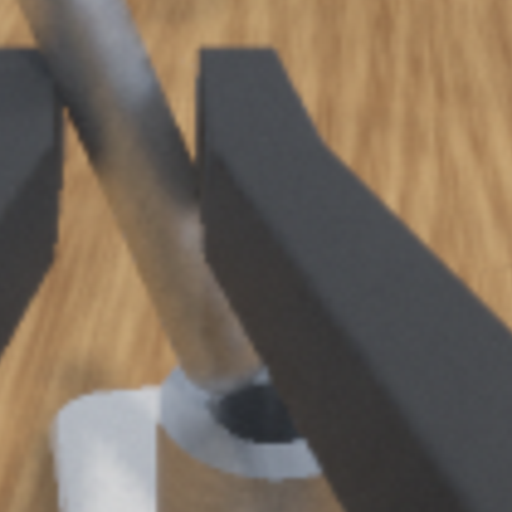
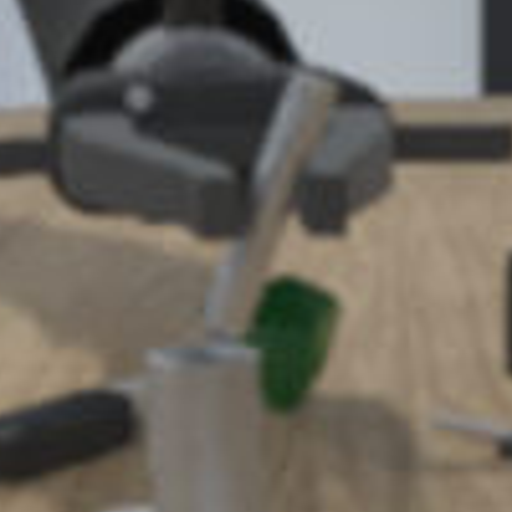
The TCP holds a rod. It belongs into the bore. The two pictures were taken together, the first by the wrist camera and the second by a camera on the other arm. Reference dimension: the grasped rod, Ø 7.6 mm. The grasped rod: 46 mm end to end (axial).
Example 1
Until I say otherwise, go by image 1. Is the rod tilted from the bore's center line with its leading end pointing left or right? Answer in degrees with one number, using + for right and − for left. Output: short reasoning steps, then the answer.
Leading end at [237, 383]
30 mm back along its center line: [102, 72]
If it were straight, that would be at [249, 54]
The difference has a component of 146.3 px left
At about 13.14 px/mm, that's 146.3 / 13.14 = 11.1 mm
Its top leans asin(11.1 / 30) = 22° that way, so its leading end points right
Answer: 22
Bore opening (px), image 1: [267, 405]
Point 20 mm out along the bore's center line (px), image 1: [277, 197]
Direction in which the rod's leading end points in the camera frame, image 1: [0.37, 0.87, 0.33]
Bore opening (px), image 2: [202, 355]
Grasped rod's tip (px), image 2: [217, 340]
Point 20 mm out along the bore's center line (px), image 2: [198, 234]
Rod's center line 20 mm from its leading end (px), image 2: [260, 227]
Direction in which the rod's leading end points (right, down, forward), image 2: [-0.34, 0.88, 0.33]
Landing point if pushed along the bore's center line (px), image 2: [218, 354]
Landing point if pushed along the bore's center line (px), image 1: [236, 406]
